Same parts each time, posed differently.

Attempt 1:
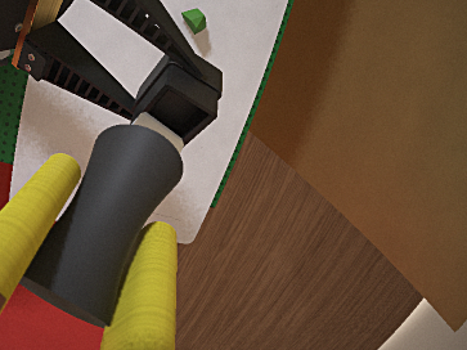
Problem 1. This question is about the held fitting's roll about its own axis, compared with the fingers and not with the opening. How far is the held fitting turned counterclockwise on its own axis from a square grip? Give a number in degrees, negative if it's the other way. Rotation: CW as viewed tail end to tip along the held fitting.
+1
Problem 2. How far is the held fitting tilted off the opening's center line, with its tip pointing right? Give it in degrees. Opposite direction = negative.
+11
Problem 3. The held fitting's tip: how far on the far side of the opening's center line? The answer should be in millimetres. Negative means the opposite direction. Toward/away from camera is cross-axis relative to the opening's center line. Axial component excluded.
-2.3
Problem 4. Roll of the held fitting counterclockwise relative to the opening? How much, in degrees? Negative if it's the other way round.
+1
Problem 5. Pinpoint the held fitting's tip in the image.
[148, 139]

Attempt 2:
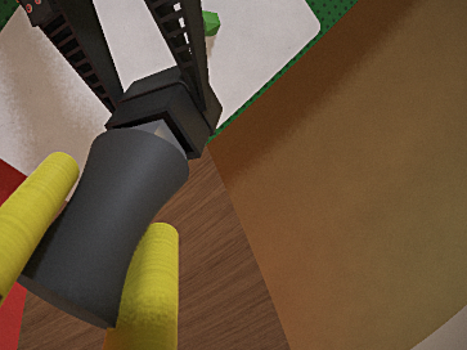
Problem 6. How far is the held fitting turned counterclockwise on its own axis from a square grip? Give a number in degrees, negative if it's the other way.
-24
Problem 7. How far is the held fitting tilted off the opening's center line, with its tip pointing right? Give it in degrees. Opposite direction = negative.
0
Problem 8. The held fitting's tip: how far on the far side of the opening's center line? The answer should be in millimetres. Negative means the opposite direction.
+0.3
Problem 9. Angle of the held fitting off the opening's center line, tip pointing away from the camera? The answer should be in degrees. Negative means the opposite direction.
+1
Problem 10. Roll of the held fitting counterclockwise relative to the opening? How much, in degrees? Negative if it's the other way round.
0
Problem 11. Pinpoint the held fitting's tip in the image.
[149, 141]

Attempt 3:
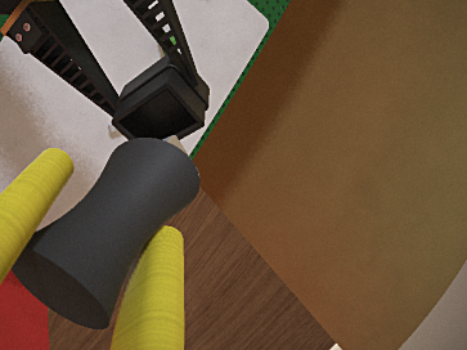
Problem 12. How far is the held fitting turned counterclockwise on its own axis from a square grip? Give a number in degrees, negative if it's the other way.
-16
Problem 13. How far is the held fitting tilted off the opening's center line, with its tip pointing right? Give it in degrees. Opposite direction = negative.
+19
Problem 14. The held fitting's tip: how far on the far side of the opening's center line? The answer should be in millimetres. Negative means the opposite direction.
+5.9
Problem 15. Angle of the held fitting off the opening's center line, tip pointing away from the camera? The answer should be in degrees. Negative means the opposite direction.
+4
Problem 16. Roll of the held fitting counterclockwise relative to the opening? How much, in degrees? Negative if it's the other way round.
-1
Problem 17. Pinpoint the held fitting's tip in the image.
[164, 161]
